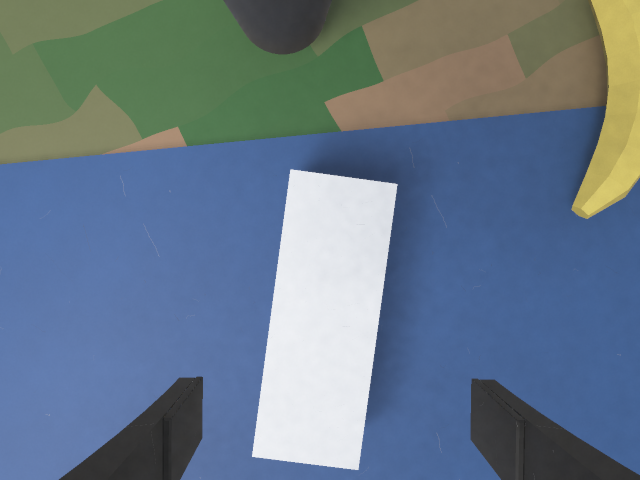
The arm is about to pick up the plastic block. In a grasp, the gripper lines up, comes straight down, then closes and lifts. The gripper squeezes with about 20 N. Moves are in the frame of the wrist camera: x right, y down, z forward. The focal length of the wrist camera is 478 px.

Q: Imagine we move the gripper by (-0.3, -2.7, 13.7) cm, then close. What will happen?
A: It's held firmly, and lifts cleanly.

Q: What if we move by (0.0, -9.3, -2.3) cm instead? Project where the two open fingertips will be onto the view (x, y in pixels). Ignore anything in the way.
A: (178, 33) and (501, 39)
